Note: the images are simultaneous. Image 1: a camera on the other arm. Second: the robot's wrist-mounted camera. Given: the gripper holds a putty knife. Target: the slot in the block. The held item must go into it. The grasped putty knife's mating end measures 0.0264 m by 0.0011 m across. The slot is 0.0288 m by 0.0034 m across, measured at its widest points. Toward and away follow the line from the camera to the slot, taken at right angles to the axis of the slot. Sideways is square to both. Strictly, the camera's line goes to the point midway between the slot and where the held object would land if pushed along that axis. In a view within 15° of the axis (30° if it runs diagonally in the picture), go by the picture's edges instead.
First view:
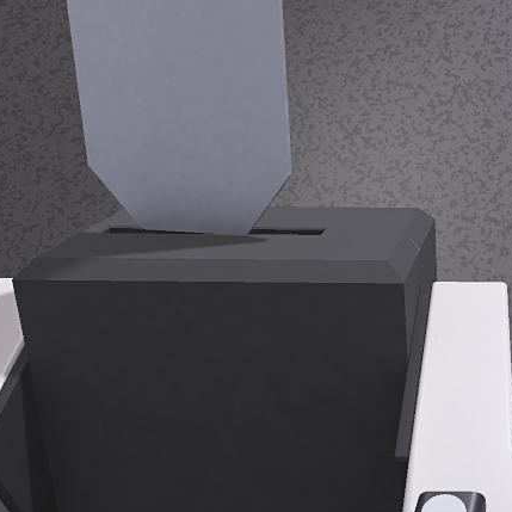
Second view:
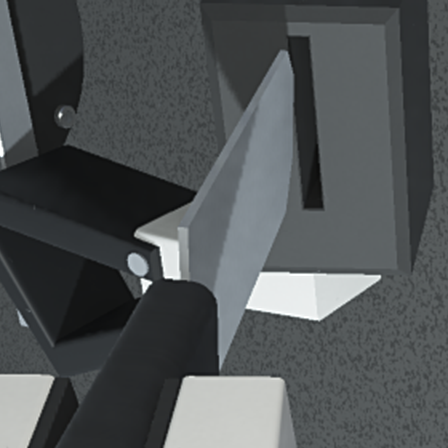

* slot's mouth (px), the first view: [212, 230]
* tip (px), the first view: [195, 231]
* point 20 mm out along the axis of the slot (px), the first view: [193, 72]
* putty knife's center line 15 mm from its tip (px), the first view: [183, 112]
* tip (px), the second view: [291, 117]
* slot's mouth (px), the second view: [305, 126]
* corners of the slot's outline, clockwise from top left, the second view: [287, 36], [308, 37], [323, 209], [303, 209]
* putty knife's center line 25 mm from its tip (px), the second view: [263, 174]
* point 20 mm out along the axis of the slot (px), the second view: [282, 167]
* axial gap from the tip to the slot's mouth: 0.3 mm
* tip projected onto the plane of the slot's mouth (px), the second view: [291, 116]
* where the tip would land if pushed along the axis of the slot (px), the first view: [195, 234]

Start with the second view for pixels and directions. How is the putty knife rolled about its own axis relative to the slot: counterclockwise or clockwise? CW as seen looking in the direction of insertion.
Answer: clockwise

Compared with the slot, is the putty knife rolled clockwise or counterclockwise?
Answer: clockwise

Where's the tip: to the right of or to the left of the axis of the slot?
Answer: left

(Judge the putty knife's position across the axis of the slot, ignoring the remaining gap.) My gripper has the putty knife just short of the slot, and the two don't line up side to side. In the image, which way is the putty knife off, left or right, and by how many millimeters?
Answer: Left, 2.6 mm

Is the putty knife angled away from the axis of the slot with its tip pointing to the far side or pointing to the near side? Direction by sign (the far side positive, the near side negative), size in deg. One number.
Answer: -1

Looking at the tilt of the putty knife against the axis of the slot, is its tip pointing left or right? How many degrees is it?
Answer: 2° left

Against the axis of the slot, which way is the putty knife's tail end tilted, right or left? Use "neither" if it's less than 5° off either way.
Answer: neither

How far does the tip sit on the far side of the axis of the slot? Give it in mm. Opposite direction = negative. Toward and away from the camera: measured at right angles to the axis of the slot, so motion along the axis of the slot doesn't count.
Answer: -0.1

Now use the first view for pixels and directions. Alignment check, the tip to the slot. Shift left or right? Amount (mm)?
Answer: 2.2 mm right

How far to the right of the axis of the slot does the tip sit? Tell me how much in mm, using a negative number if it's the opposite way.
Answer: -2.2

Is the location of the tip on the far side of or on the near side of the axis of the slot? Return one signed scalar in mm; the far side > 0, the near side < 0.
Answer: -1.5
